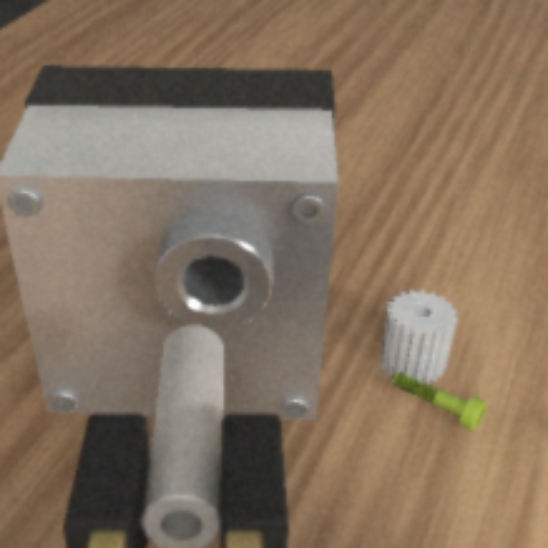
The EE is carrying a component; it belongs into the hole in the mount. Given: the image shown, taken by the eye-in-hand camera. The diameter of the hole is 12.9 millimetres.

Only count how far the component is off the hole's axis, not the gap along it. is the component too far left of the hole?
yes
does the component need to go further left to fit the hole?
no
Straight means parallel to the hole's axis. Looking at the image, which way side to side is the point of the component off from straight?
Left
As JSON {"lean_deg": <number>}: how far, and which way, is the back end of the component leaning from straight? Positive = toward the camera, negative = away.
{"lean_deg": 8.9}
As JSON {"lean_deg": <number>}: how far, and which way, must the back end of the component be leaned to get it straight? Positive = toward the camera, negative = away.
{"lean_deg": -8.9}
